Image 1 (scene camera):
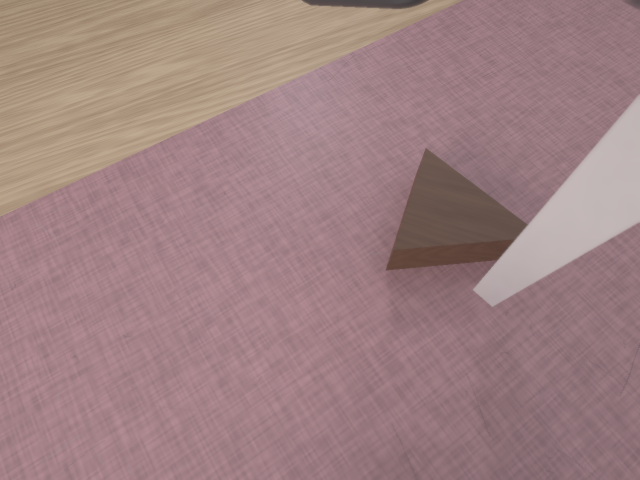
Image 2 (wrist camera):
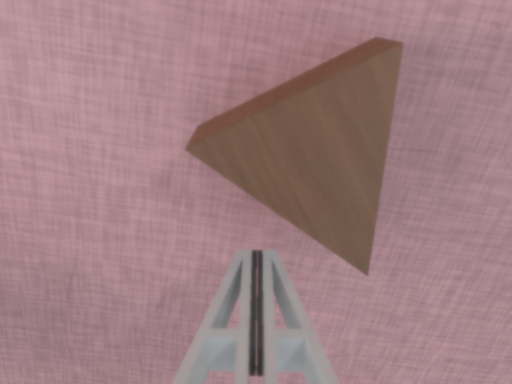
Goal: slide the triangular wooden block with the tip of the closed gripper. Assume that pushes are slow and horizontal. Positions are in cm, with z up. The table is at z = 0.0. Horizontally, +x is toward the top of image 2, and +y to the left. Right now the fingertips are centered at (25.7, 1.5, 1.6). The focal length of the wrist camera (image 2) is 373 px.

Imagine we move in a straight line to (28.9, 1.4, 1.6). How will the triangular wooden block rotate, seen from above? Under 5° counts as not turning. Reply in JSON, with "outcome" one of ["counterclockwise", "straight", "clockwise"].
{"outcome": "clockwise"}

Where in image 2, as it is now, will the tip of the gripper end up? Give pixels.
(261, 153)

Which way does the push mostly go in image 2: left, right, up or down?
up

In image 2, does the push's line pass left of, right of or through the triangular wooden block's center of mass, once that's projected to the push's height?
Left of it
